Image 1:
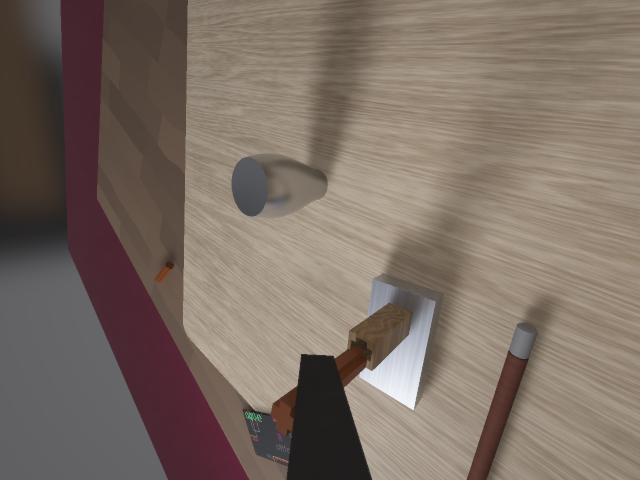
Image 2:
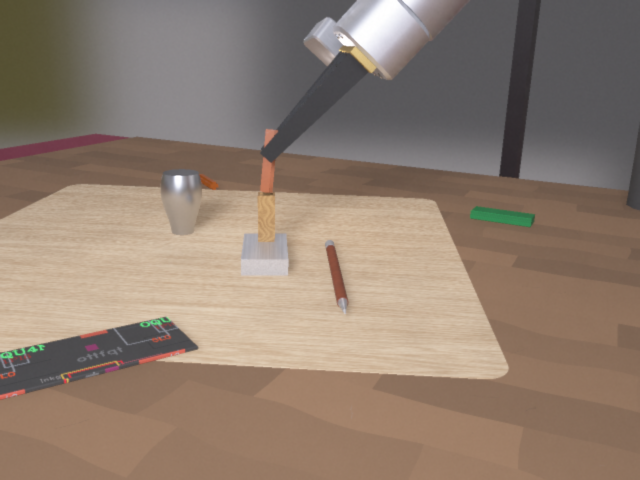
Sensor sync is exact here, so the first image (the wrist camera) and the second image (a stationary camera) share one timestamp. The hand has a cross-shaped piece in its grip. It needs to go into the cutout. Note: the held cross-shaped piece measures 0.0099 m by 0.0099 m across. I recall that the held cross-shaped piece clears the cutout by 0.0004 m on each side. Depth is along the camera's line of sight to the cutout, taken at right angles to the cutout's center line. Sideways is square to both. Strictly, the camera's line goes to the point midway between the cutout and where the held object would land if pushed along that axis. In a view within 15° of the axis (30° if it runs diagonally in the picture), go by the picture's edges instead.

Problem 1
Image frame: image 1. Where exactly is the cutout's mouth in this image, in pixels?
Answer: [360, 350]

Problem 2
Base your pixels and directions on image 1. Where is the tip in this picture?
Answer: [356, 358]

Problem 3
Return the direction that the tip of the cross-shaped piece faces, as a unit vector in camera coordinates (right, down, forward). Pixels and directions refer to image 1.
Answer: [0.55, -0.03, 0.83]

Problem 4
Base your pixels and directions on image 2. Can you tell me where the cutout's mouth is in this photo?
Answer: [266, 193]

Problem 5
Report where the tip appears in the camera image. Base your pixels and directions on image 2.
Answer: [266, 192]

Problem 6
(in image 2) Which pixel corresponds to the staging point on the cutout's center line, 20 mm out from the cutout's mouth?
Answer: [266, 169]

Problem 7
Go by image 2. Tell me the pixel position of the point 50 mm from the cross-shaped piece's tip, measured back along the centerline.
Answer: [271, 130]

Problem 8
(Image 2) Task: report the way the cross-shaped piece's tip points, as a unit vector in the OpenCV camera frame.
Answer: [-0.10, 0.99, 0.14]

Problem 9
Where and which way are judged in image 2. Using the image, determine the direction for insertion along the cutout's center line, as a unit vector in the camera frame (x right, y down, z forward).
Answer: [-0.03, 0.95, 0.30]

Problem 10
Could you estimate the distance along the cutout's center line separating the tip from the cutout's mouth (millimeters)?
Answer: 2.3 mm

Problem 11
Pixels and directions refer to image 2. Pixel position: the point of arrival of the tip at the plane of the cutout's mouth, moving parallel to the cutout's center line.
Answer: [266, 194]

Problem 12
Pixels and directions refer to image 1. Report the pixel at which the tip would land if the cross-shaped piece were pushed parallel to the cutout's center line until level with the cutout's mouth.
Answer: [359, 355]

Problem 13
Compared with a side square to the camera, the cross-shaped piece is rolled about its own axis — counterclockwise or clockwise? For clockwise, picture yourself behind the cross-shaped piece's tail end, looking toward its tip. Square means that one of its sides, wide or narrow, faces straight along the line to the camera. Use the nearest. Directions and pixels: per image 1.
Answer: counterclockwise

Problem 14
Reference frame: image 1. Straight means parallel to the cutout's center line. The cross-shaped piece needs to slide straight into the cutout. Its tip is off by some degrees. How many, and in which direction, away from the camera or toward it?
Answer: 11 degrees, away from the camera.

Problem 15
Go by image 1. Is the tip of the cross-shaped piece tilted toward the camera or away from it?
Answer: away

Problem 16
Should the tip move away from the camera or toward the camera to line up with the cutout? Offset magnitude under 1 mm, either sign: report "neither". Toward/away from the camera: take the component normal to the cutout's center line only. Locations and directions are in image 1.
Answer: toward

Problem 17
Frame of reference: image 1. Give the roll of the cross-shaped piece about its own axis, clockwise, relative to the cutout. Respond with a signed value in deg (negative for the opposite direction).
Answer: 1
